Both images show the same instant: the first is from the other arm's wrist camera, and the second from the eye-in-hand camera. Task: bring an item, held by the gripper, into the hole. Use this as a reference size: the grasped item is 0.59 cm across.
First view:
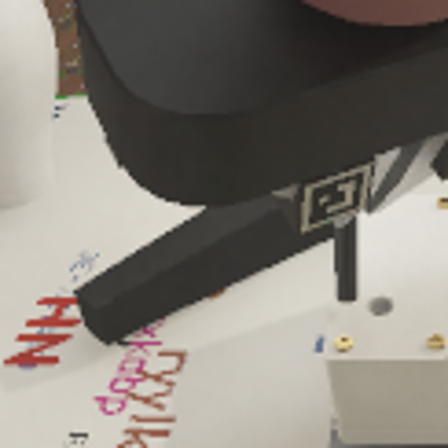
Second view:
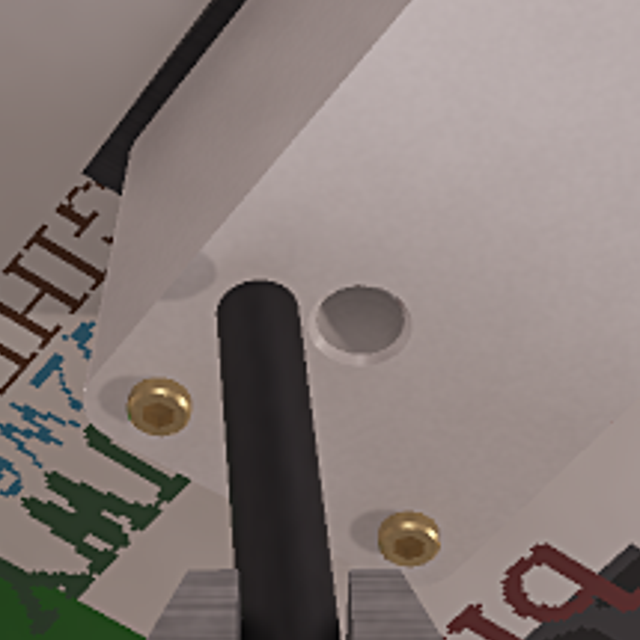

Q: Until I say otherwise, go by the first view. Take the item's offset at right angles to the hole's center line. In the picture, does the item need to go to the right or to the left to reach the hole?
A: It needs to go to the right.
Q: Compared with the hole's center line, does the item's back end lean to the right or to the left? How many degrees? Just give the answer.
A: 7° right
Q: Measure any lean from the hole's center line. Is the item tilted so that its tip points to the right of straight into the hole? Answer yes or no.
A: no
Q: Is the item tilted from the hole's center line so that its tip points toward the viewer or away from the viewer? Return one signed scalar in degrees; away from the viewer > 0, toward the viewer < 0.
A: -2
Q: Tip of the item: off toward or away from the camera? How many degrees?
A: Toward, 2°
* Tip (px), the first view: (346, 298)
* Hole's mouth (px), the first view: (380, 305)
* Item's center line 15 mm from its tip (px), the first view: (346, 252)
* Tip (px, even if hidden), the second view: (256, 304)
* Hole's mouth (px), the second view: (360, 325)
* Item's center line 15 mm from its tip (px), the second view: (271, 455)
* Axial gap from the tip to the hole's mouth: 3 mm
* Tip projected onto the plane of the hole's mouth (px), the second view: (259, 276)
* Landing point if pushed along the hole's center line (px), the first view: (347, 307)
